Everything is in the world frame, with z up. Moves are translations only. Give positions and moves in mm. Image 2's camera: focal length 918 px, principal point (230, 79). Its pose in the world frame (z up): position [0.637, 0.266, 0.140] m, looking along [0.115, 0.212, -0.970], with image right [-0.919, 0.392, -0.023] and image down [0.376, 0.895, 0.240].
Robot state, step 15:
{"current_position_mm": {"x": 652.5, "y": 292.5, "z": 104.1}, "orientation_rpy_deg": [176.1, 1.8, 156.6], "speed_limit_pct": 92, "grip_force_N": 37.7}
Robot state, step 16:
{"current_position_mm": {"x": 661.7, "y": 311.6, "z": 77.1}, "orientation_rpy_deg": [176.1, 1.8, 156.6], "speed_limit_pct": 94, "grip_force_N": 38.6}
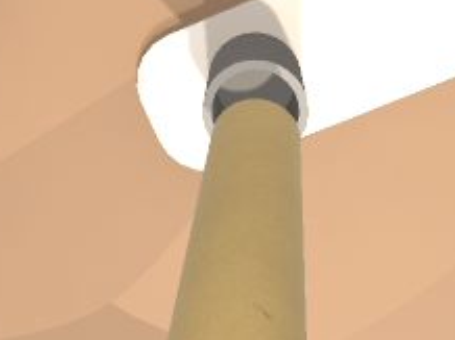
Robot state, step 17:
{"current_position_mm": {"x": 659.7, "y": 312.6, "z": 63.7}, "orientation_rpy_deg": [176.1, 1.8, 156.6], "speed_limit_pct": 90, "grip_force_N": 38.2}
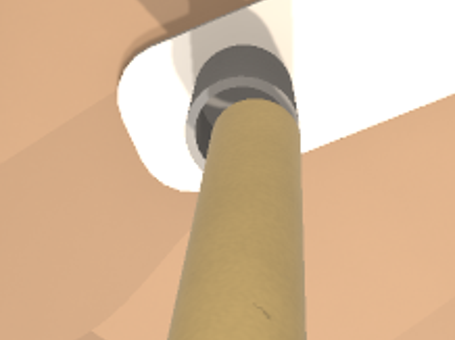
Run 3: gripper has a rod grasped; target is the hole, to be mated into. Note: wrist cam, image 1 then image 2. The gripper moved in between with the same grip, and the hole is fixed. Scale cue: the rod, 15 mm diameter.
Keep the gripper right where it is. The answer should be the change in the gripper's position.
{"x": 0.0, "y": 0.0, "z": 0.0}
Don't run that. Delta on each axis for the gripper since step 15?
{"x": 7.2, "y": 20.1, "z": -40.4}
